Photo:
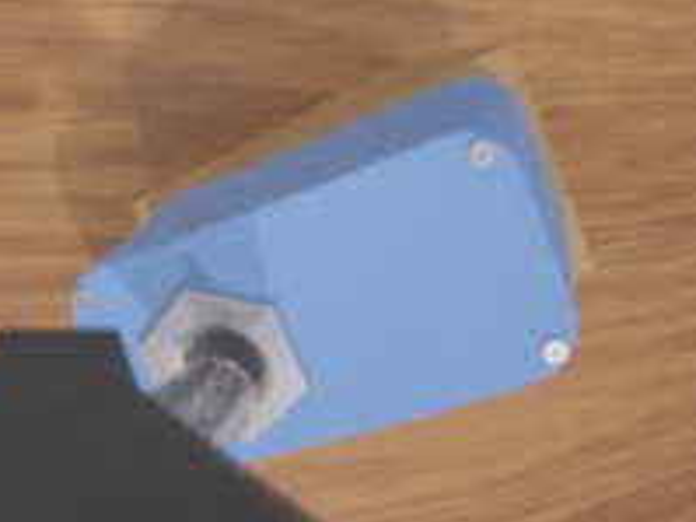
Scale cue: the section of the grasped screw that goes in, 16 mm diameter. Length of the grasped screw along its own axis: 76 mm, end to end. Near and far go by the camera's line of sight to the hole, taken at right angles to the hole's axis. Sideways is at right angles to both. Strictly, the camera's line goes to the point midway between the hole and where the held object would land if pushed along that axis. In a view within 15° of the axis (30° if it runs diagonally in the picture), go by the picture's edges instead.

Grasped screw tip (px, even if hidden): (216, 396)
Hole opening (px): (219, 370)
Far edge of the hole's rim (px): (199, 399)
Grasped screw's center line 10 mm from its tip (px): (196, 413)
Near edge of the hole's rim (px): (239, 339)
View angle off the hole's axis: 34°
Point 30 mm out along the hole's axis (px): (163, 450)
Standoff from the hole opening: 15 mm
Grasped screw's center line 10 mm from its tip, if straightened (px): (197, 424)
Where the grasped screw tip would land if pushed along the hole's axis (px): (240, 360)
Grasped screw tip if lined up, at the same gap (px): (194, 406)
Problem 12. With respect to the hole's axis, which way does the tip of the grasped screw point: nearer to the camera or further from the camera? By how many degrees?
9° further
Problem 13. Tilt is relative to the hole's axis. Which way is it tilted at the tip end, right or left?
right
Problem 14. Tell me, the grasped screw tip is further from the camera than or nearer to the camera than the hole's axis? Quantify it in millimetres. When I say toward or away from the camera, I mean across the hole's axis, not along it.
5 mm nearer
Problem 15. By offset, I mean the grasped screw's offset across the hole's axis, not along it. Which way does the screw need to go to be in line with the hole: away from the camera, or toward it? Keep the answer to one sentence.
It needs to go away from the camera.
